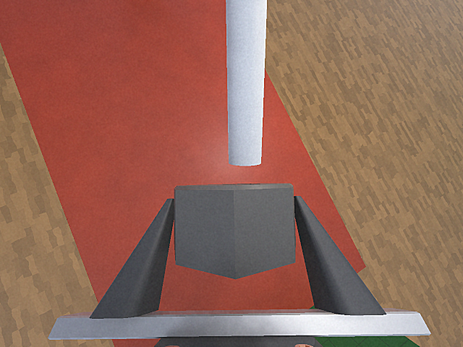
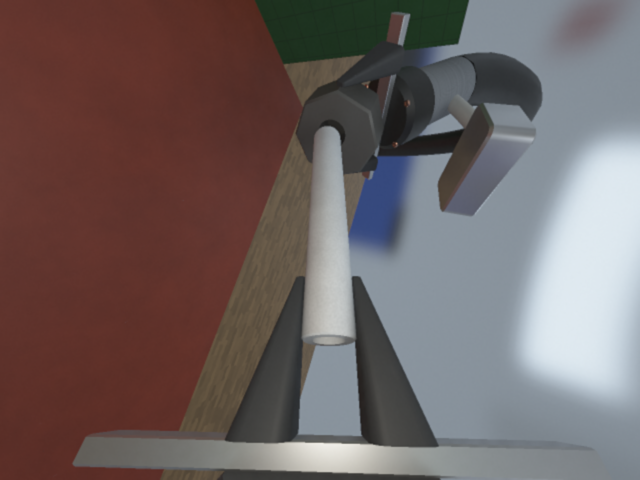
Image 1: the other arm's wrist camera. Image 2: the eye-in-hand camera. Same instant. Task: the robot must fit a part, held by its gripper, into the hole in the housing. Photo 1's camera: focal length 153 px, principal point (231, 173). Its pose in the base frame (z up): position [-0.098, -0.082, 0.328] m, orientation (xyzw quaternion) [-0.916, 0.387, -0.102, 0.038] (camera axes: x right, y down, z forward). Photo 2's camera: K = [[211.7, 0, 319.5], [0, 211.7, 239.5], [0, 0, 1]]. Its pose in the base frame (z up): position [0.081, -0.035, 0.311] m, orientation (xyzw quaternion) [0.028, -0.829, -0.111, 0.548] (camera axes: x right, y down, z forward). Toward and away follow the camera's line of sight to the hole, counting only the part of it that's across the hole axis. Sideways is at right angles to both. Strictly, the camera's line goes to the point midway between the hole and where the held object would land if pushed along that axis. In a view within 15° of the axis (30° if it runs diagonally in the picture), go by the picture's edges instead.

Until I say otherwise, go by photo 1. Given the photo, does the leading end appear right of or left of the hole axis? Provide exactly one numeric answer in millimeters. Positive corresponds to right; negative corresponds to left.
2
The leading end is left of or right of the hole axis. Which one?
Right
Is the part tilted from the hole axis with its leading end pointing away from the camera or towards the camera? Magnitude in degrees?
Away, 17.6 deg
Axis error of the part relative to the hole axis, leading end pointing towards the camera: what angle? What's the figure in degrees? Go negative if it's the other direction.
-17.6
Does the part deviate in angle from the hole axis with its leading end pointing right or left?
Left
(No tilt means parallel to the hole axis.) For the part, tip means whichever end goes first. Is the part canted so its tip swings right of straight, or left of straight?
Left
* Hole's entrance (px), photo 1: (241, 184)
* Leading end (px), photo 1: (244, 162)
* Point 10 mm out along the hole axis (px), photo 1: (240, 167)
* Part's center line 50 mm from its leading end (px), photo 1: (245, 66)
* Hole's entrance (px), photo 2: (331, 134)
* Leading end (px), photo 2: (327, 139)
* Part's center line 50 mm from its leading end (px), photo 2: (327, 182)
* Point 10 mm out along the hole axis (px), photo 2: (327, 140)
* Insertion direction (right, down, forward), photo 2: [0.32, -0.76, 0.56]
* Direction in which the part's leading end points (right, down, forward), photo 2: [0.02, -0.80, 0.60]
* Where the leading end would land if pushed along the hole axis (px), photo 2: (332, 131)
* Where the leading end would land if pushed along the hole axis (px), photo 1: (245, 184)
